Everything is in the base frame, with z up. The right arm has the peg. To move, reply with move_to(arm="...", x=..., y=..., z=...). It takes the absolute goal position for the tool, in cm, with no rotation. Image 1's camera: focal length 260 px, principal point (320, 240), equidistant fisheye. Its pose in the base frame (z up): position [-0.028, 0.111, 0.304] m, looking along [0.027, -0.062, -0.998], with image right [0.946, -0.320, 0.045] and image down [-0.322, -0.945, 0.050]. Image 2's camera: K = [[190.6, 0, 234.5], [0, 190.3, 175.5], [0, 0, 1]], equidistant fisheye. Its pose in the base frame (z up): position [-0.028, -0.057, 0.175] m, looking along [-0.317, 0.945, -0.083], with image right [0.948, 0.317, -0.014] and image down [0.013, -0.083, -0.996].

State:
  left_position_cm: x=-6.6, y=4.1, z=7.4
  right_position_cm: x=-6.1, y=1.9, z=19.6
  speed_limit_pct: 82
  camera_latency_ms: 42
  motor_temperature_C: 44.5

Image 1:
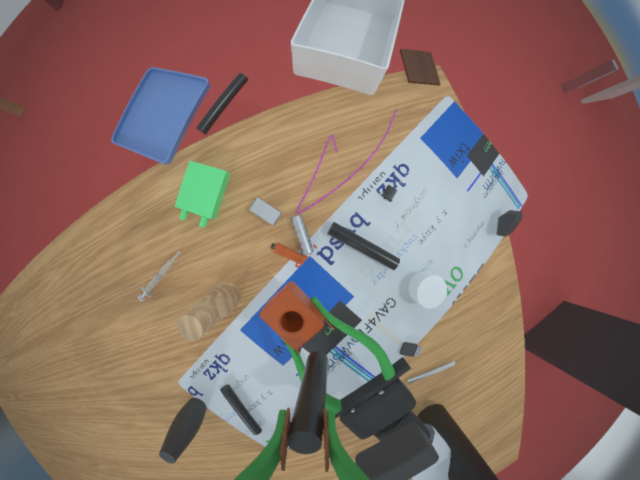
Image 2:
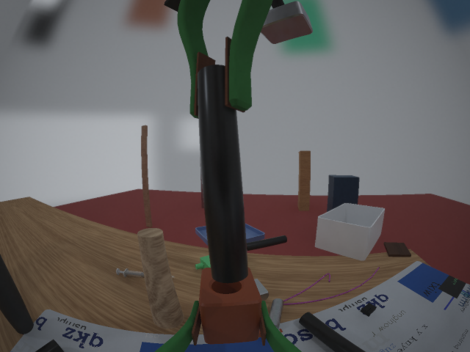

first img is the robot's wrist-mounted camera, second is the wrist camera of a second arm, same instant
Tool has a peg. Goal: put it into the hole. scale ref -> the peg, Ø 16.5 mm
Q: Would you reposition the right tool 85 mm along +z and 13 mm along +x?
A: move_to(arm="right", x=-4.8, y=1.9, z=28.1)
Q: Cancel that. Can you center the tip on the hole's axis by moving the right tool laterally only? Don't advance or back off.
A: move_to(arm="right", x=-7.4, y=4.7, z=19.4)
